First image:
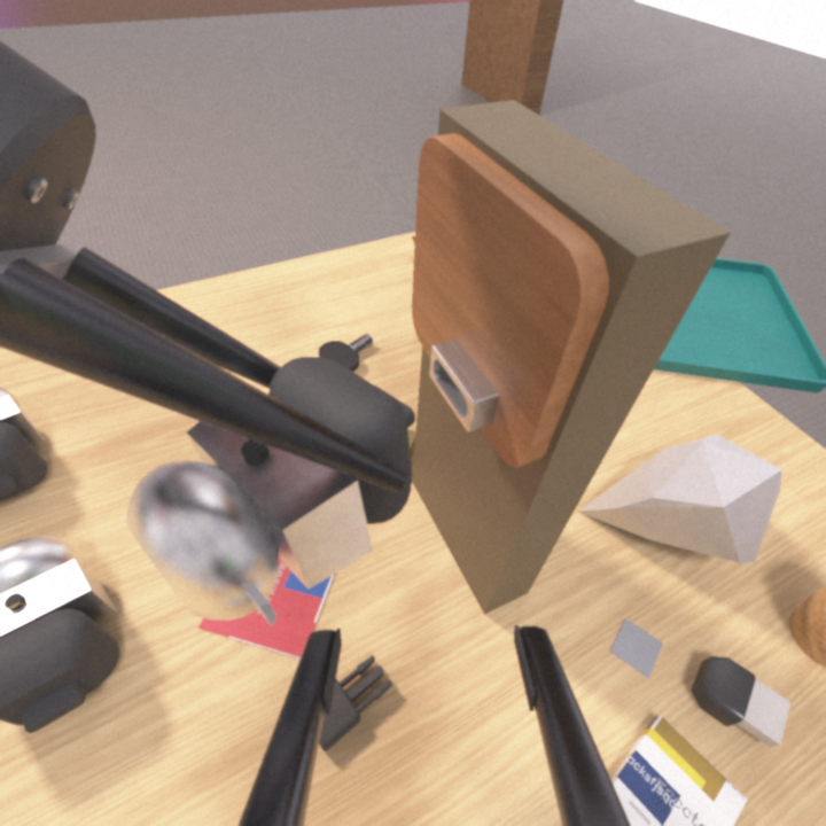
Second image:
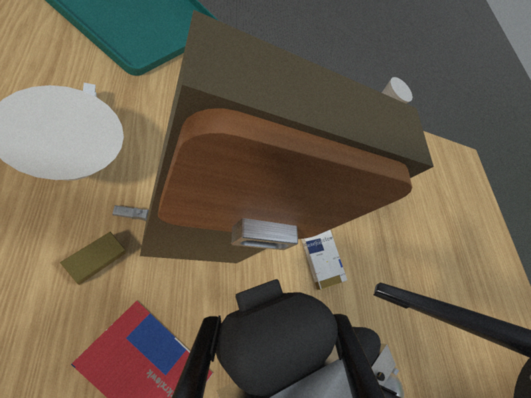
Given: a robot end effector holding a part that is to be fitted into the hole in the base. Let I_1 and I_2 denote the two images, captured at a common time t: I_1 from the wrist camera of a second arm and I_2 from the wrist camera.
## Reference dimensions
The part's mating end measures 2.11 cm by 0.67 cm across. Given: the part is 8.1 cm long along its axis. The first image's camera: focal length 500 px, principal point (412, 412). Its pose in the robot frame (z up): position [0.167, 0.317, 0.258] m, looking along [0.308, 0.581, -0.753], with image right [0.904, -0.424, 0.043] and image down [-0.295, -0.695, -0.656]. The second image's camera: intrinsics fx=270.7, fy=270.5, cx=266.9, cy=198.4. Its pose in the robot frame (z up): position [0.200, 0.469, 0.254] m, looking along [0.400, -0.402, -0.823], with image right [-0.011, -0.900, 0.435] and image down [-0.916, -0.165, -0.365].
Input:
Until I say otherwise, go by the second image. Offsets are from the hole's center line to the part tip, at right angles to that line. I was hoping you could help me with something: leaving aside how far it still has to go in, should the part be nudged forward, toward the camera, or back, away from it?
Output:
forward

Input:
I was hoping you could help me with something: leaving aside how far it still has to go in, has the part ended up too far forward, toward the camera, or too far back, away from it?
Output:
back

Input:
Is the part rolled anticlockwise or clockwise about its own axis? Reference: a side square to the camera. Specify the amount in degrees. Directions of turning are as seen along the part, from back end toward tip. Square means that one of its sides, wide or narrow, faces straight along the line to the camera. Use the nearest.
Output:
Clockwise, 16°

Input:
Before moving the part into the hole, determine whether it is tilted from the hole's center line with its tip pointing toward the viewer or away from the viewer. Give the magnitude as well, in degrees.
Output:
Toward, 9°

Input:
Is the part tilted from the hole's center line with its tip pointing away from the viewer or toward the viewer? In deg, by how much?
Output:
Toward, 9°

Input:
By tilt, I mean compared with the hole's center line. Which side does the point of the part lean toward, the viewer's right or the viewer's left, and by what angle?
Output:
The viewer's left, 18°

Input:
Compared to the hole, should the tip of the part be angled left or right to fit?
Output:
Right.

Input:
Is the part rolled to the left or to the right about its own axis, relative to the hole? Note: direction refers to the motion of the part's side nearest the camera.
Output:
Left

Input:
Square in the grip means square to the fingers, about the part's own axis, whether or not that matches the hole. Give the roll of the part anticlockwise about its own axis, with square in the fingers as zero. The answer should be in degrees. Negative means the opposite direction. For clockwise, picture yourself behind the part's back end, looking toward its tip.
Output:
-21

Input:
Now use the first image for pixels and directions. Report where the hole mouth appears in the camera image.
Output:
(449, 388)

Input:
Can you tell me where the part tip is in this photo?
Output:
(393, 403)

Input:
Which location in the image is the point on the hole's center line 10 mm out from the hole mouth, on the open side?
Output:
(422, 396)

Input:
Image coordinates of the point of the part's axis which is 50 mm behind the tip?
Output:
(264, 495)

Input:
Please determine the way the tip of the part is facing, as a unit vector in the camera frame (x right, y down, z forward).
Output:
[0.70, -0.52, 0.48]

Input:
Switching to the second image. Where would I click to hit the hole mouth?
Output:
(264, 244)

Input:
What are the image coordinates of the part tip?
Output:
(256, 286)

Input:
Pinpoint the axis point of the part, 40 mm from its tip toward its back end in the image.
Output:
(286, 381)

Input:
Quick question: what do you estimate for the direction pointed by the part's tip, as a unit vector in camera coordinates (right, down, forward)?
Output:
[-0.32, -0.92, 0.23]

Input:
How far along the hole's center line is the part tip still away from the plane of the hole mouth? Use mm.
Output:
18.9 mm

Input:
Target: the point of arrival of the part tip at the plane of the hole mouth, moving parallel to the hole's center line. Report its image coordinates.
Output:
(257, 245)

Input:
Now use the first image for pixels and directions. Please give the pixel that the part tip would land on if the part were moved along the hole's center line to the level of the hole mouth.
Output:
(444, 387)

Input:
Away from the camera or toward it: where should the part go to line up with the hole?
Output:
Toward it
